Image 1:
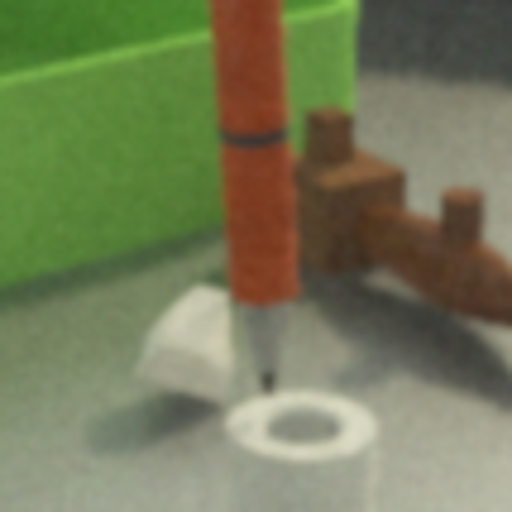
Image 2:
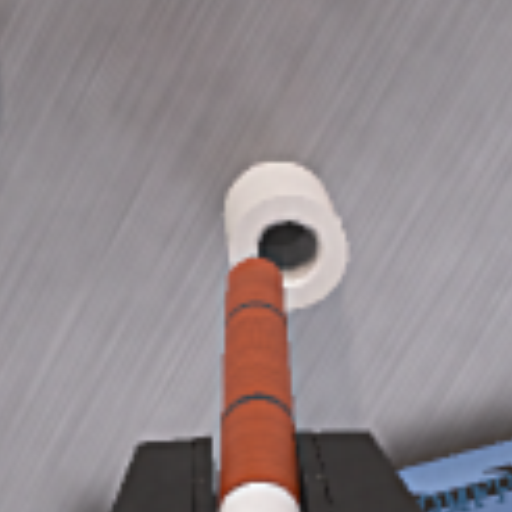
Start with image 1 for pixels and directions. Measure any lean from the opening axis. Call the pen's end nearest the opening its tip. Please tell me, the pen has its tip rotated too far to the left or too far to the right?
Too far to the right.
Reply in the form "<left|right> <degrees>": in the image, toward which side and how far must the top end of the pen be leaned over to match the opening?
right 3
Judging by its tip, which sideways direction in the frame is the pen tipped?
Right
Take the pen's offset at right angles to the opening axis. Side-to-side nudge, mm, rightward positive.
3.9 mm
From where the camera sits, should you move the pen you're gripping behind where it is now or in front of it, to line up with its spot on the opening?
In front
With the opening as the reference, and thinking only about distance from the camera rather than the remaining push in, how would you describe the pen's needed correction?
Closer to the camera
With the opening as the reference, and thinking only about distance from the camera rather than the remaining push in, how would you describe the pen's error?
Further from the camera than the target
